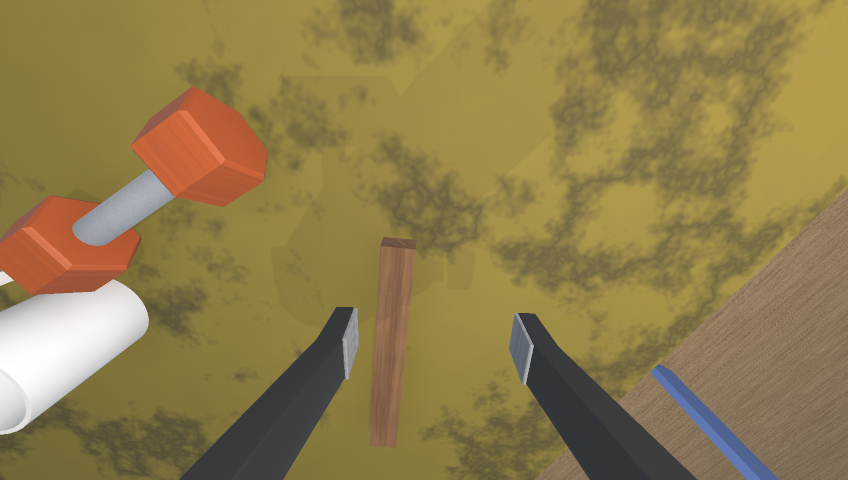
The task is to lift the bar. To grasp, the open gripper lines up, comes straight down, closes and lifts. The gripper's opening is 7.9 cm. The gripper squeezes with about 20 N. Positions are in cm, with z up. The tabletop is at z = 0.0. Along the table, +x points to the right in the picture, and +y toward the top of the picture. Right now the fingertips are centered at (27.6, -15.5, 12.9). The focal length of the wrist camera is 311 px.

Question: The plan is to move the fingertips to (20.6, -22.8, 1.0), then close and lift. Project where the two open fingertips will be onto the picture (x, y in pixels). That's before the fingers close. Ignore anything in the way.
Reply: (315, 312) and (398, 315)

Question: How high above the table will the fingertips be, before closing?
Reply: 1.0 cm

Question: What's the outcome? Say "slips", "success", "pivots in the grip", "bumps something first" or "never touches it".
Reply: bumps something first

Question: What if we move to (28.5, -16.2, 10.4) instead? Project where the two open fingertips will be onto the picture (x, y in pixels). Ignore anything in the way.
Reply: (383, 309) and (514, 314)

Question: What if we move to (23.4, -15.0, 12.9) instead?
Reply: (275, 318) and (430, 323)

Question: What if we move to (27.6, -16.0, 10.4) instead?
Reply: (368, 306) and (500, 311)

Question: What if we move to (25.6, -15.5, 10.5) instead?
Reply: (331, 299) and (466, 304)

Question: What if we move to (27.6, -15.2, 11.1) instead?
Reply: (364, 301) and (503, 306)

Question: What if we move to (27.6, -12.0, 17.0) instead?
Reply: (327, 315) and (551, 323)

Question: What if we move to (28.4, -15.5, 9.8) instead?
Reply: (382, 293) and (511, 298)

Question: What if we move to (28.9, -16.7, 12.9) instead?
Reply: (384, 344) and (533, 349)
